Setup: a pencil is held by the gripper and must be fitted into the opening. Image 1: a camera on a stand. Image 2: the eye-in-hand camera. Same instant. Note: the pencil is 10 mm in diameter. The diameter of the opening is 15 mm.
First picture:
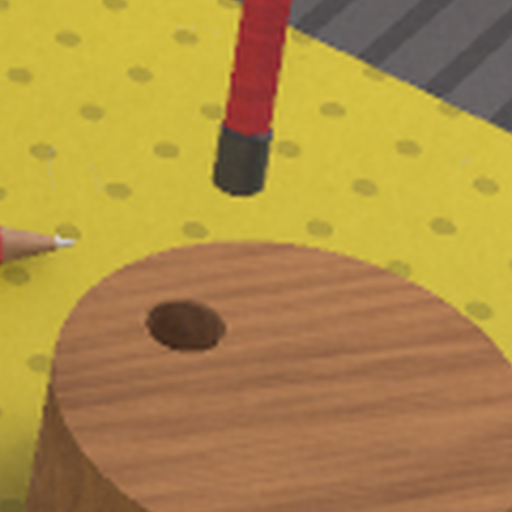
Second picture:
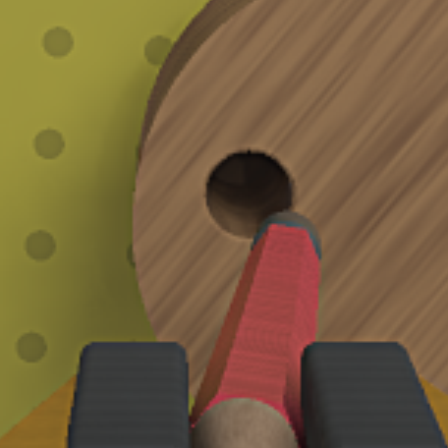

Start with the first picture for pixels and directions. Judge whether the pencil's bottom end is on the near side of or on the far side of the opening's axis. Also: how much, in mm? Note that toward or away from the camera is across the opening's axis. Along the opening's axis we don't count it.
0.1 mm to the near side

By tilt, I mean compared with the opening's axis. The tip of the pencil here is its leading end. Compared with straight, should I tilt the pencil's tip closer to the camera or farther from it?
Farther from the camera.

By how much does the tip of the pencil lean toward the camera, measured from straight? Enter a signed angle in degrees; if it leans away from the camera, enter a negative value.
9.1°

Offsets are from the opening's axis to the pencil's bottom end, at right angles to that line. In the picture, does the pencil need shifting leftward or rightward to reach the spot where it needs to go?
It needs shifting leftward.

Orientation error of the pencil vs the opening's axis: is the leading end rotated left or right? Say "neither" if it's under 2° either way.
right

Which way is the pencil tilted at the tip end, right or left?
Right
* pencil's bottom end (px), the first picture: (237, 186)
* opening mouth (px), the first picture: (184, 324)
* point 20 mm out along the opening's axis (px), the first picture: (201, 245)
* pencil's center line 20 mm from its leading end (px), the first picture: (252, 92)
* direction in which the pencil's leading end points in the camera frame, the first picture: [-0.08, 0.87, 0.49]
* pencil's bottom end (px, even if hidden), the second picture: (287, 244)
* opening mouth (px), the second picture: (249, 195)
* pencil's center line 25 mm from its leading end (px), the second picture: (282, 270)
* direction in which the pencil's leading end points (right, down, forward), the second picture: [0.10, 0.13, 0.99]
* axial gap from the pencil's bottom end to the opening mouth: 35.6 mm
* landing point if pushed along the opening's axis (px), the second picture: (272, 187)
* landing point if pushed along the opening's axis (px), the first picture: (205, 329)

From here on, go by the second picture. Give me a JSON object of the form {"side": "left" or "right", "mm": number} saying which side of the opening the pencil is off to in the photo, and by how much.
{"side": "right", "mm": 4.0}

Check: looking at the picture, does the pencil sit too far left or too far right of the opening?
Too far right
